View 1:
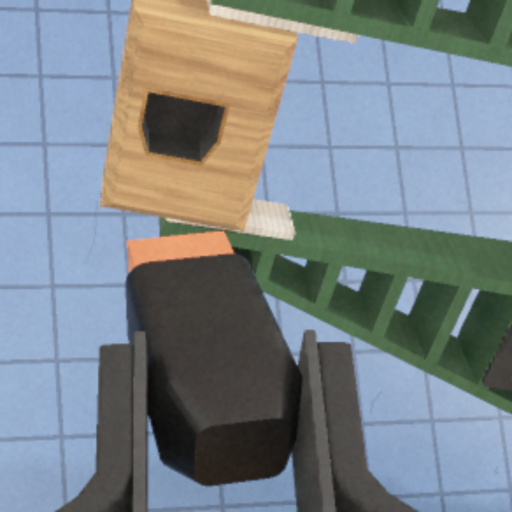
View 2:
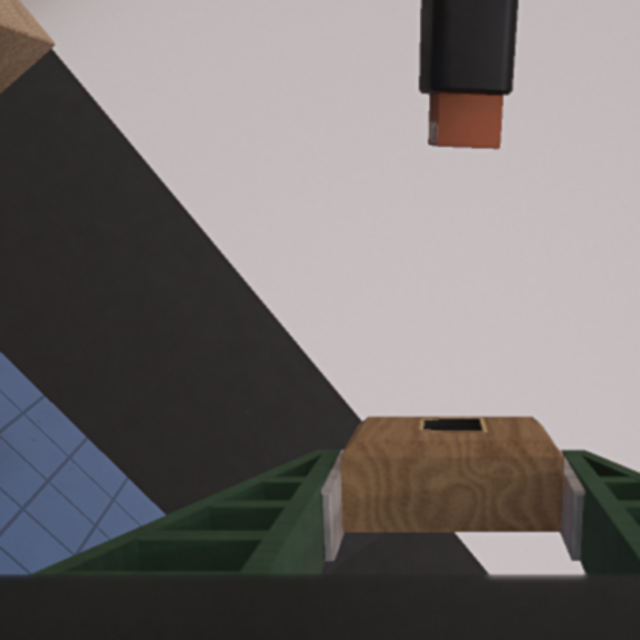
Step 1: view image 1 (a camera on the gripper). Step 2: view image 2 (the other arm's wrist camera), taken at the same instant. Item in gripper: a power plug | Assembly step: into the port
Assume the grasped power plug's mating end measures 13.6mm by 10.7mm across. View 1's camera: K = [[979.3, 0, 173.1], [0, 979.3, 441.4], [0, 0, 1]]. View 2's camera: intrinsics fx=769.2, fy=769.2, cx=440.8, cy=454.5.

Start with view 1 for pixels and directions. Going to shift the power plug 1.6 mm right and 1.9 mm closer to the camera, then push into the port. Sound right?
No. That move goes the wrong way. Swing the power plug's rear end 10° left, pivoting on its tip. Twist it 12° clockwise, as seen from its rear end. Shift the power plug 1.6 mm right and 1.9 mm farther from the camera. Then slide it straight in.
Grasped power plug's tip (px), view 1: (175, 268)
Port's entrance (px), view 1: (180, 128)
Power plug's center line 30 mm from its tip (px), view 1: (222, 398)
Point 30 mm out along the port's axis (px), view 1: (184, 208)
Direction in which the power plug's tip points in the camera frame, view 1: [-0.19, -0.65, 0.73]
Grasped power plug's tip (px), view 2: (461, 147)
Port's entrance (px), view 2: (452, 424)
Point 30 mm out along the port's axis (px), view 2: (453, 265)
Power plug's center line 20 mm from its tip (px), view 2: (467, 21)
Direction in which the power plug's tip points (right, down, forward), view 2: [-0.04, 0.92, 0.39]
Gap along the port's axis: 50.7 mm
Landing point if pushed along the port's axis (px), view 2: (460, 423)
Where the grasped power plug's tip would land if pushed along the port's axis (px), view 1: (171, 118)
